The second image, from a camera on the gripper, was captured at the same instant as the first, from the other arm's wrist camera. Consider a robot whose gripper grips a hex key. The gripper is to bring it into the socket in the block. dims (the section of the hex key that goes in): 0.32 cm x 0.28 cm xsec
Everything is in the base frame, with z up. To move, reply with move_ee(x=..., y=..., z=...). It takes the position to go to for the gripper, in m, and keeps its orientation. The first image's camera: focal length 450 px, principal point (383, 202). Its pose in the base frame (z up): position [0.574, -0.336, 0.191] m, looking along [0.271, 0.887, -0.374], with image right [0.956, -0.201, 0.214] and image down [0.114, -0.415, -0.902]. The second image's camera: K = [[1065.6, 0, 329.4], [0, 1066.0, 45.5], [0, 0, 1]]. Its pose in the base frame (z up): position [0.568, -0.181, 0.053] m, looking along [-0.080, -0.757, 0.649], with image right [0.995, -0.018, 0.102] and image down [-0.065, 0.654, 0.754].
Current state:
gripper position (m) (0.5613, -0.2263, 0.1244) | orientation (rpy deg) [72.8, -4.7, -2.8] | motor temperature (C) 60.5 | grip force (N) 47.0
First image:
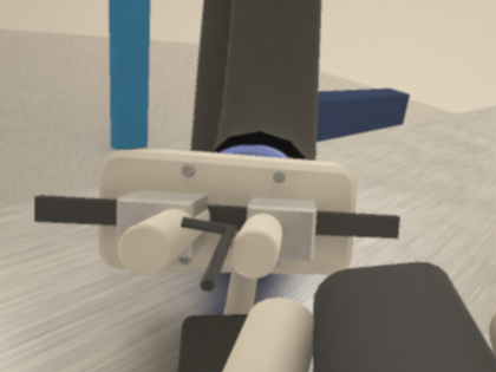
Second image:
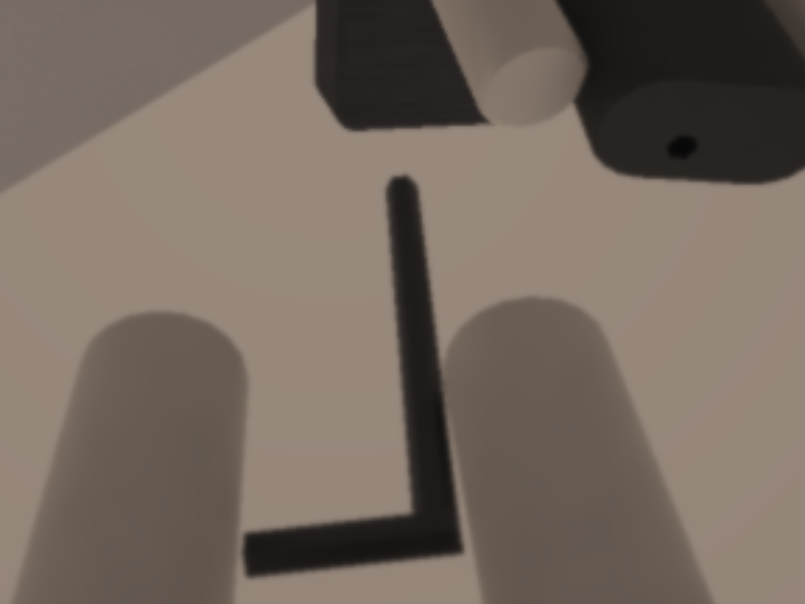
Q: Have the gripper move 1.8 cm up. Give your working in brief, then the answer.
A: Now at (0.5613, -0.2263, 0.1244)
Move by (0.0000, 0.0000, 0.0180)
x: 0.5613 + 0.0000 = 0.5613
y: -0.2263 + 0.0000 = -0.2263
z: 0.1244 + 0.0180 = 0.1424
Answer: move_ee(x=0.5613, y=-0.2263, z=0.1424)

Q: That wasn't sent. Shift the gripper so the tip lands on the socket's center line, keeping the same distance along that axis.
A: move_ee(x=0.5931, y=-0.2280, z=0.1334)
